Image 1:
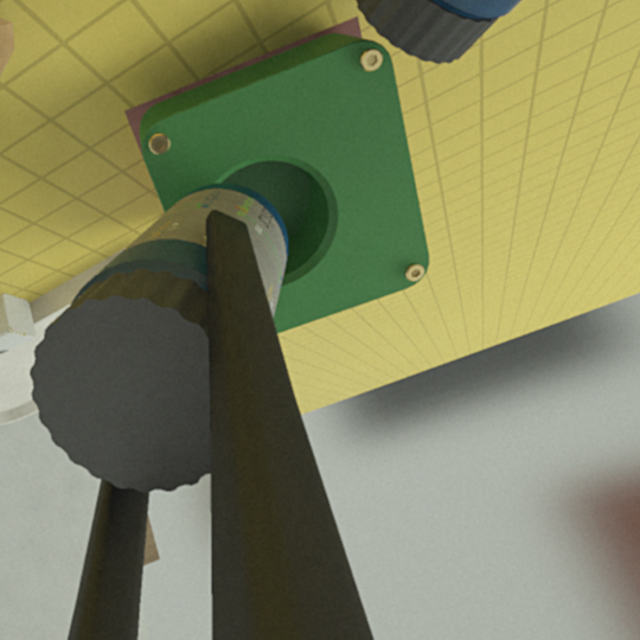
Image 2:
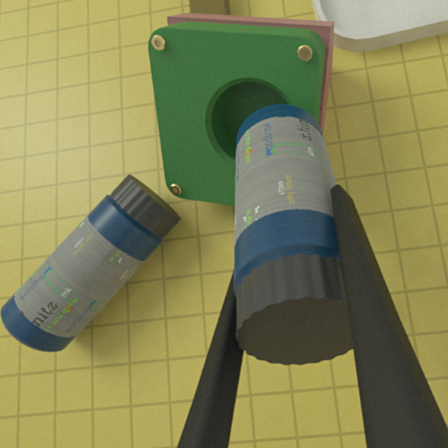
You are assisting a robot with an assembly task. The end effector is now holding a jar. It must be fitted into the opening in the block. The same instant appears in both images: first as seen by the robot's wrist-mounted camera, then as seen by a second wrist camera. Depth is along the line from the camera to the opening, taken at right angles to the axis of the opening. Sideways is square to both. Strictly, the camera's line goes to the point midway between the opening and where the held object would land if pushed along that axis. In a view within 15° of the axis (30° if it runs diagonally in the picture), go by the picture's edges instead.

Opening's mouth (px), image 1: (267, 225)
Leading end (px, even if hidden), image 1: (225, 243)
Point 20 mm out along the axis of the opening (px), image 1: (284, 254)
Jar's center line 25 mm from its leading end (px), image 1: (207, 272)
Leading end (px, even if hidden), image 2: (279, 141)
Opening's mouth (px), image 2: (251, 128)
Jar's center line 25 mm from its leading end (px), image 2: (284, 181)
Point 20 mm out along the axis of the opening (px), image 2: (238, 145)
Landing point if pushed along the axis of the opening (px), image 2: (282, 136)
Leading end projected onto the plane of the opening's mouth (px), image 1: (221, 235)
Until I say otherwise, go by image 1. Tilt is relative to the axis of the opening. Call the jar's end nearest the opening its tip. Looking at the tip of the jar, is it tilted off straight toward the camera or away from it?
Away
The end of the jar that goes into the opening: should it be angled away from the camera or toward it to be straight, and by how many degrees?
Toward the camera, 14°
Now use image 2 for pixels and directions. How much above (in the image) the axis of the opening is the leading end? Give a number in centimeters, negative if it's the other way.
-0.25
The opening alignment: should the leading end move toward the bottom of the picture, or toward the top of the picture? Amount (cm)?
0.25 cm up
